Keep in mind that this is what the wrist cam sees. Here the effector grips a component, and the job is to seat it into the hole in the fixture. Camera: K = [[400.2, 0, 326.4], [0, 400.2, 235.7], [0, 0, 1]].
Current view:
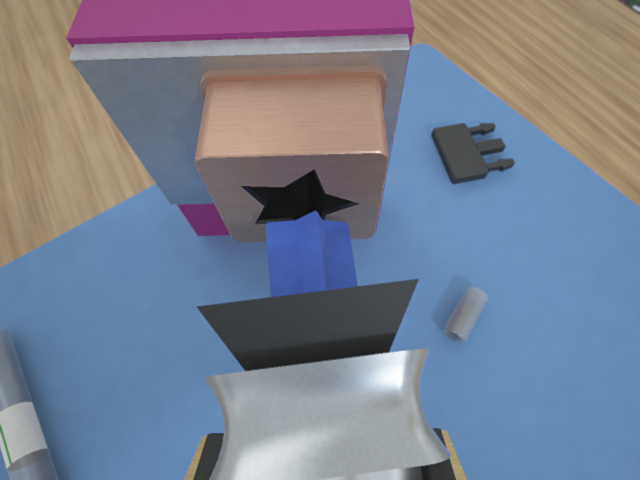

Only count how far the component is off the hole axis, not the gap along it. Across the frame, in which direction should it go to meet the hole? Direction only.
left

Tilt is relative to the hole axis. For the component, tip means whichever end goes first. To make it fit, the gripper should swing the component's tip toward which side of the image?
Right

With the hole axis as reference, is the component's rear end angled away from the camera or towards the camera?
Away

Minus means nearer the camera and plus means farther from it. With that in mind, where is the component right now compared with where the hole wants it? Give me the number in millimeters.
+6 mm

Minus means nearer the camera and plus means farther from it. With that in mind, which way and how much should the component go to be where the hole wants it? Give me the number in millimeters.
-6 mm

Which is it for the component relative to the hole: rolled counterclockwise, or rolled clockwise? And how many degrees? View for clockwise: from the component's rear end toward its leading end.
Counterclockwise, 1 degree

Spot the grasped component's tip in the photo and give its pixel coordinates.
[304, 227]

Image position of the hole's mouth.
[298, 205]

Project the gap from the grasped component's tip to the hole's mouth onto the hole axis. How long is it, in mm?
5 mm

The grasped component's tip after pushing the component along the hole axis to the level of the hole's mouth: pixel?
[304, 214]

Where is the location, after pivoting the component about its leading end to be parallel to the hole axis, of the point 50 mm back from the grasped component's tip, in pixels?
[303, 386]
